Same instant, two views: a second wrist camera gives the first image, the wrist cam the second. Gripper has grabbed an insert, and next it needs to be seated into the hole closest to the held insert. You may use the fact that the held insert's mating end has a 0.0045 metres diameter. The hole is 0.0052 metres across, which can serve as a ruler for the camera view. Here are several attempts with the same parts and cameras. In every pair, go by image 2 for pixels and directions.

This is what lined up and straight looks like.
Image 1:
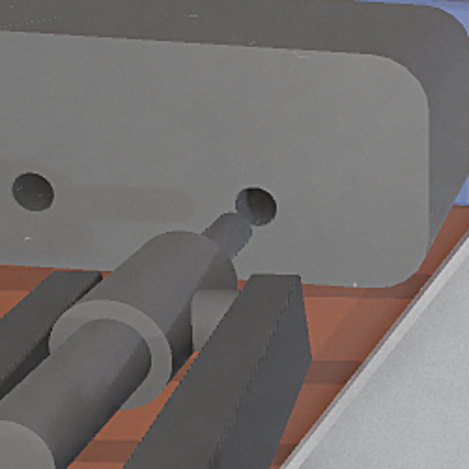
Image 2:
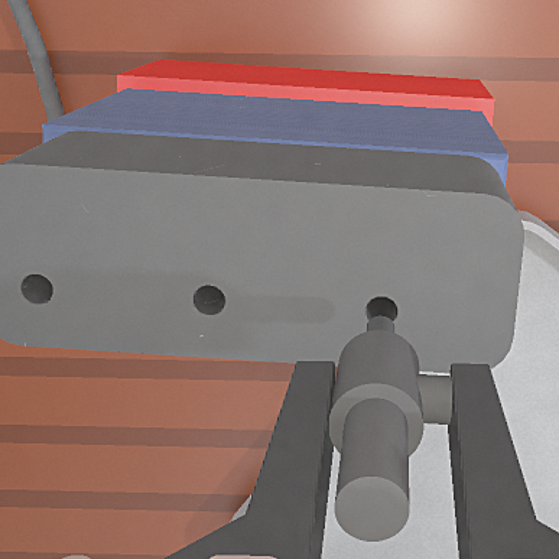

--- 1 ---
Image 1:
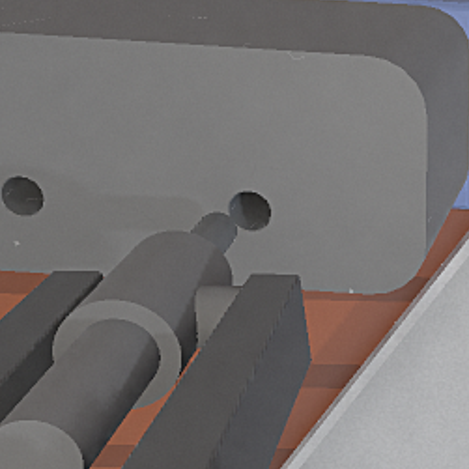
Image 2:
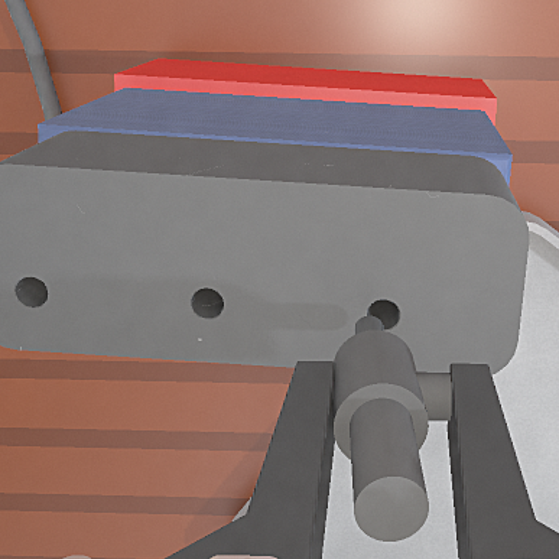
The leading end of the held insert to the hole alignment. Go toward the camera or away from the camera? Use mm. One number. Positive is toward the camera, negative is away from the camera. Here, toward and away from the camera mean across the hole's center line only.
0.6
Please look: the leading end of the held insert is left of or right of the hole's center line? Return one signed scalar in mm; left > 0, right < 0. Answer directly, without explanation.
2.1
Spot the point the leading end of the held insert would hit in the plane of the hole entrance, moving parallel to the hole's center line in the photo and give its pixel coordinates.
[369, 318]

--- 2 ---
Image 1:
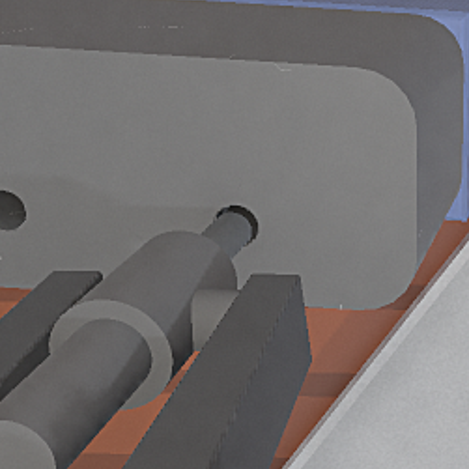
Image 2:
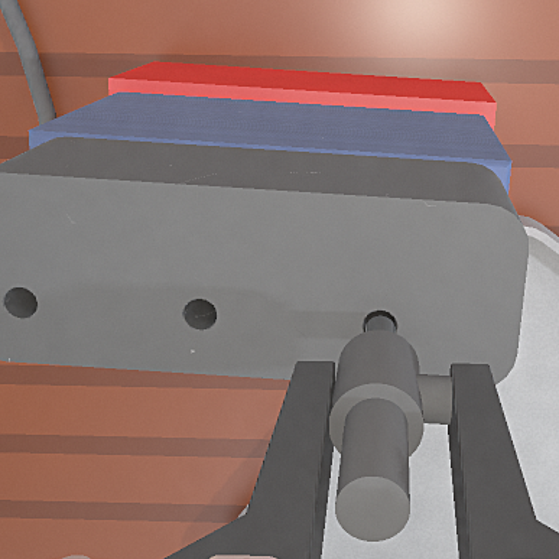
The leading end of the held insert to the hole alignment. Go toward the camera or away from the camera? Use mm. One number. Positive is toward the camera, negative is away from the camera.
0.0
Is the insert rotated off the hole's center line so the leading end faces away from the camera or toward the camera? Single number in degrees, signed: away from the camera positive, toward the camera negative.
0
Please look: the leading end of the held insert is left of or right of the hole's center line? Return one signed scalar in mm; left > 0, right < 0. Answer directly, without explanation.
-0.1
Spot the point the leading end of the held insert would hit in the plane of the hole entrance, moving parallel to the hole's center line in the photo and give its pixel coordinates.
[380, 326]

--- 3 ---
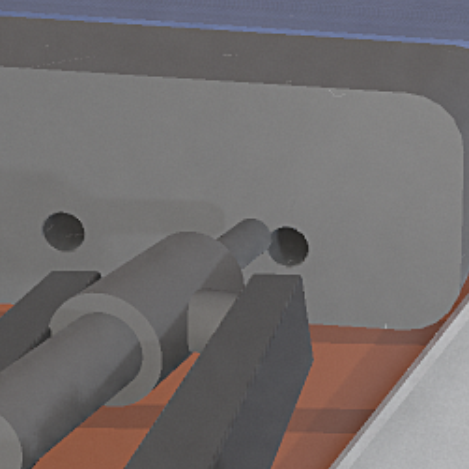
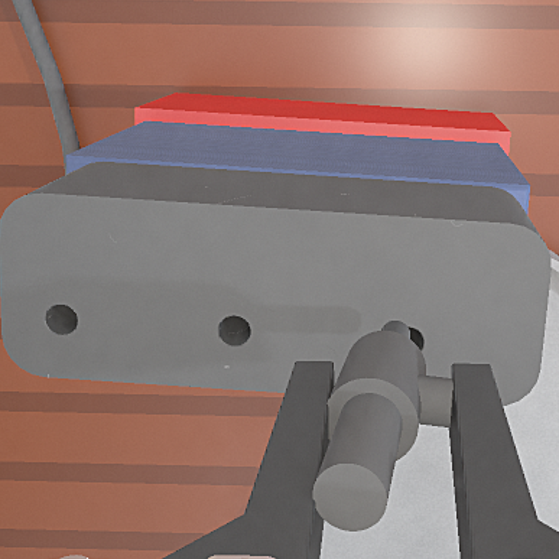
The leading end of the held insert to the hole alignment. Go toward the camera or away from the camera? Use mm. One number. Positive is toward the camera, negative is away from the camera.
-3.6
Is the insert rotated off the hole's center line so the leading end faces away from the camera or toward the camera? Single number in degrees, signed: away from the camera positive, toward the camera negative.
0
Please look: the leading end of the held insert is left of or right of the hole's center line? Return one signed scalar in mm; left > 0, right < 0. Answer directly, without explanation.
1.8
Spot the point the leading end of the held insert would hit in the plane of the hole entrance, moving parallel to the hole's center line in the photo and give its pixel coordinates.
[395, 321]

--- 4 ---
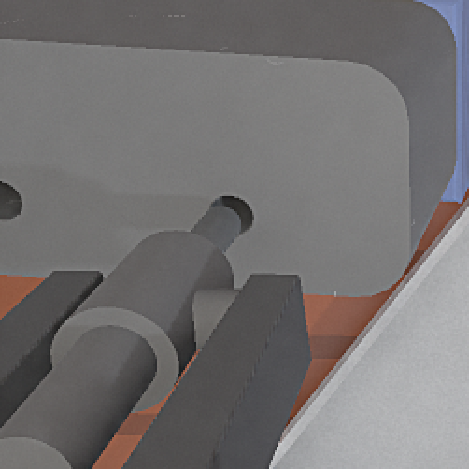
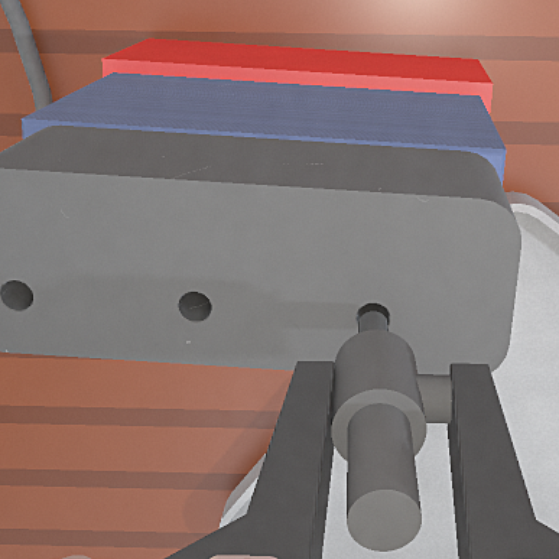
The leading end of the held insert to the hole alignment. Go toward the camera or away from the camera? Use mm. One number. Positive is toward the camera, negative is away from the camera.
-0.3
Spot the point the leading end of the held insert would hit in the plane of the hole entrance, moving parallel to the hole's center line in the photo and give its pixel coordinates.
[373, 316]

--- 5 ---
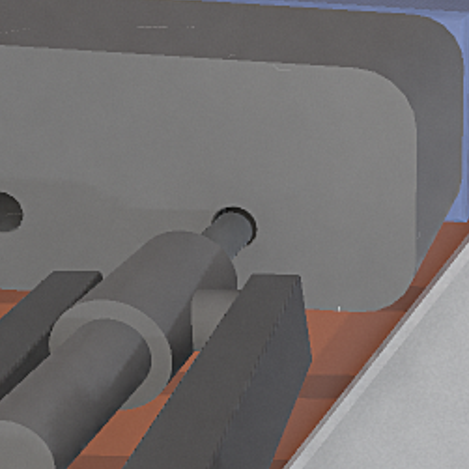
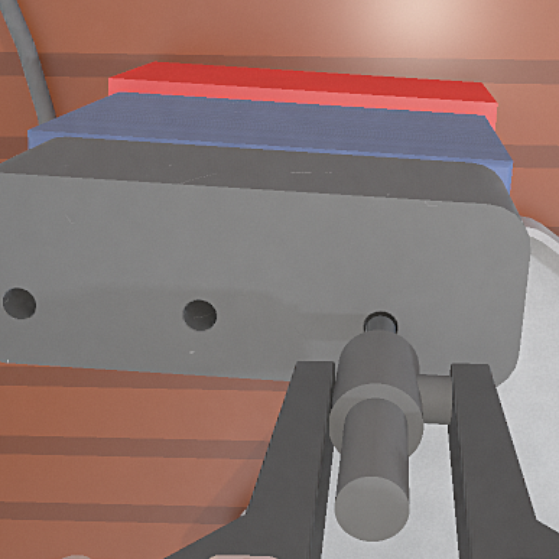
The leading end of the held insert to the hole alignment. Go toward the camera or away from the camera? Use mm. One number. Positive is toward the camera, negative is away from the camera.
0.1
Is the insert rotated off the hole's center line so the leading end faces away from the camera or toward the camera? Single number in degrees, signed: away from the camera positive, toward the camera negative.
0
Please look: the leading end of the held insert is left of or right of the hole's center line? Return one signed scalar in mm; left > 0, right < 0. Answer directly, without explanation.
0.0
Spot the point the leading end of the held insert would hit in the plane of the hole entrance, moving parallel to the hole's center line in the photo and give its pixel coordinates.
[380, 328]
